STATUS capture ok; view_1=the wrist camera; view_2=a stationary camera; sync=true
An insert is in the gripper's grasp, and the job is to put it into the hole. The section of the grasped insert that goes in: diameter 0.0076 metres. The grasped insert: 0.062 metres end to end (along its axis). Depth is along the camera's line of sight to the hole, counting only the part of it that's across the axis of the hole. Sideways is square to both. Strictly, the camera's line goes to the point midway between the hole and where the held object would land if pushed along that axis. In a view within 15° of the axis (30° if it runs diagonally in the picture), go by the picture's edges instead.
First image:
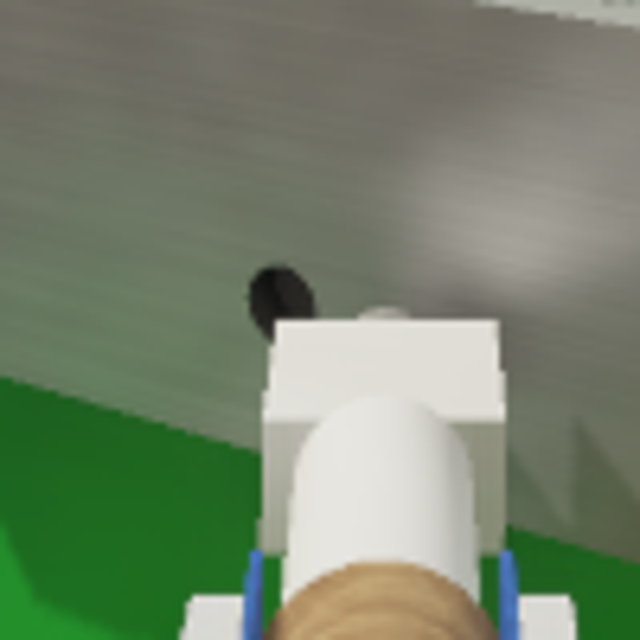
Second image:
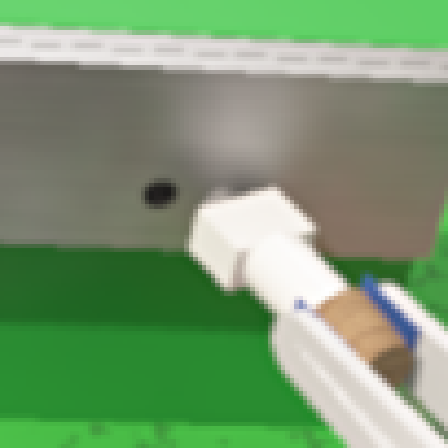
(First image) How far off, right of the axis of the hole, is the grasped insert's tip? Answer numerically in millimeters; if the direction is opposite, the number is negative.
+10
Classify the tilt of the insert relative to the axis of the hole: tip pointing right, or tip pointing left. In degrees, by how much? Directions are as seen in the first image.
Left, 19°
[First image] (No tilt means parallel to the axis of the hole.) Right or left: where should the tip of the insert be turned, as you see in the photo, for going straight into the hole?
right
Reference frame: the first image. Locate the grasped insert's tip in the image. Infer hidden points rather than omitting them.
(385,345)
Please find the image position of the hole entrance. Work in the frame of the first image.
(281,305)
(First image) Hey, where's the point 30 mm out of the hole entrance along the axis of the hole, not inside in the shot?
(104,474)
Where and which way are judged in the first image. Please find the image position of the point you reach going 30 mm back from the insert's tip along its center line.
(382,555)
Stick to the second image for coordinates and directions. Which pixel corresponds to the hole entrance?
(160,194)
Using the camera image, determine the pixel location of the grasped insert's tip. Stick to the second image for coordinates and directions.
(216,202)
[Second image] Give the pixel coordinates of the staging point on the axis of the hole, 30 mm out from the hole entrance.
(180,281)
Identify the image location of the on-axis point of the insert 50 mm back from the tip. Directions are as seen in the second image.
(350,340)
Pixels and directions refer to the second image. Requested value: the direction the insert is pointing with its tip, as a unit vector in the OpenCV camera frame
[-0.52, -0.65, 0.56]
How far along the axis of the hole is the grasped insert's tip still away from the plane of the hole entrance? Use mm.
2 mm
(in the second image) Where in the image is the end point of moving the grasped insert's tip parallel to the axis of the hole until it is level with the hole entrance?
(215,197)
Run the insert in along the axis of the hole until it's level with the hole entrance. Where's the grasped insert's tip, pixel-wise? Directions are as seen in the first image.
(393,336)
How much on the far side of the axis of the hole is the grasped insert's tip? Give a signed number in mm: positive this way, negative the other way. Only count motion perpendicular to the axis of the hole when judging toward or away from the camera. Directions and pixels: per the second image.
+5
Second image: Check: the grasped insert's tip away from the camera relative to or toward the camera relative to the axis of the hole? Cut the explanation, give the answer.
Away
